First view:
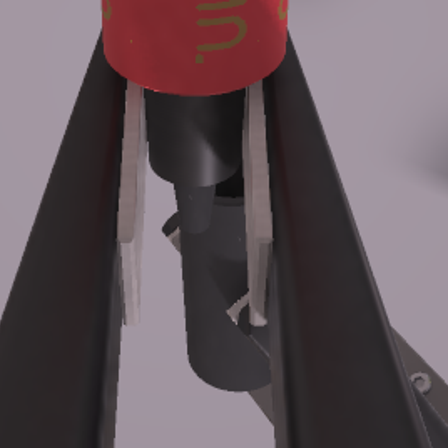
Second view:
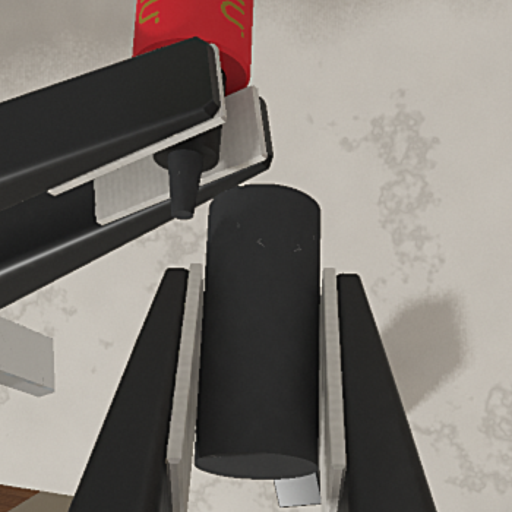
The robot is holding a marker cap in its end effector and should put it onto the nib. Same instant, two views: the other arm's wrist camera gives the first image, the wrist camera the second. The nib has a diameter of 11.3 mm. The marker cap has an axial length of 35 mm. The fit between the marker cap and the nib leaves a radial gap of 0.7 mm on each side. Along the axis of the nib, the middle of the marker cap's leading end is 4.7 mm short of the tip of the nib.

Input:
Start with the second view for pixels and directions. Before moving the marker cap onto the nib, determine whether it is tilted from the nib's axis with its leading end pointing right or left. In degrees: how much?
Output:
0°
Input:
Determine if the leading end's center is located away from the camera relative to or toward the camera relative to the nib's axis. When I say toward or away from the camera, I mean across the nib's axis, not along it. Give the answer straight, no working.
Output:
Toward
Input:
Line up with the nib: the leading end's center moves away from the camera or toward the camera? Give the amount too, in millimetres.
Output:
13 mm away
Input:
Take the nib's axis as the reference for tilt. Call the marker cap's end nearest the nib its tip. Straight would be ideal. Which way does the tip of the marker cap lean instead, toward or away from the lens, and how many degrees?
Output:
Away from the lens, 3°
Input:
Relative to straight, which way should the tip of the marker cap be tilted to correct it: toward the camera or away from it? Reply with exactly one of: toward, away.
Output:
toward
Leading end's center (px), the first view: [233, 166]
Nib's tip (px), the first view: [194, 223]
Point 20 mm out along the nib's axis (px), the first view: [194, 345]
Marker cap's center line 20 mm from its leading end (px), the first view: [236, 276]
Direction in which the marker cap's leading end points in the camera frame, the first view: [-0.04, -0.83, -0.55]
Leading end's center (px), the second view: [264, 210]
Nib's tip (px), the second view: [182, 215]
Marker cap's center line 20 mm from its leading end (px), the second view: [259, 349]
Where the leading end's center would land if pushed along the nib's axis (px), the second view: [265, 179]
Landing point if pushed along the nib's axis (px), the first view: [234, 137]
